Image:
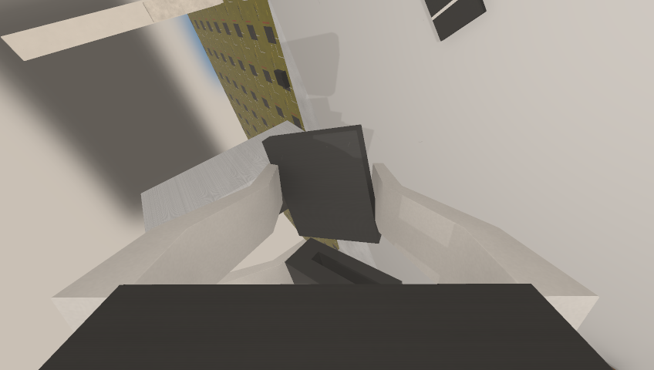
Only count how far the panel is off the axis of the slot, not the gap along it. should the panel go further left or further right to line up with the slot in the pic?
further left
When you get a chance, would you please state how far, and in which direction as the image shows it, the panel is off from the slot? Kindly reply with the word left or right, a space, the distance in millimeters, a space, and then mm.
right 2 mm
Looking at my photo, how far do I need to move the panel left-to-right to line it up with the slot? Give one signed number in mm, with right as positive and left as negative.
-2 mm
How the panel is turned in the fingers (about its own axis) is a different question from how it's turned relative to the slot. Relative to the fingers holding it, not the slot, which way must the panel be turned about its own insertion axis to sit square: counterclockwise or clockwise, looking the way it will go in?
Counterclockwise
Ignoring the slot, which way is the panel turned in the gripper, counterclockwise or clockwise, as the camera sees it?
It's turned clockwise in the gripper.
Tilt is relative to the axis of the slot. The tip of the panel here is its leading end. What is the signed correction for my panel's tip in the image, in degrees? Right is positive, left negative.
-2°
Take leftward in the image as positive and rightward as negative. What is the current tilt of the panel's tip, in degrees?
-2°
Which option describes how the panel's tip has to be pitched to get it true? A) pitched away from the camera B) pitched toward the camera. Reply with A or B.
A
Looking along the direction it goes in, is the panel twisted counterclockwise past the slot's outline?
Yes.
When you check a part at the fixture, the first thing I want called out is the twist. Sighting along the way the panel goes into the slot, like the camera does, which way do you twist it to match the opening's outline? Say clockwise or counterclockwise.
clockwise
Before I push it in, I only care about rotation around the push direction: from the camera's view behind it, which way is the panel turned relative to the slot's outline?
Counterclockwise
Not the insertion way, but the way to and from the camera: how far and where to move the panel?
6 mm closer to the camera
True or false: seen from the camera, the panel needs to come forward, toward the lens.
True
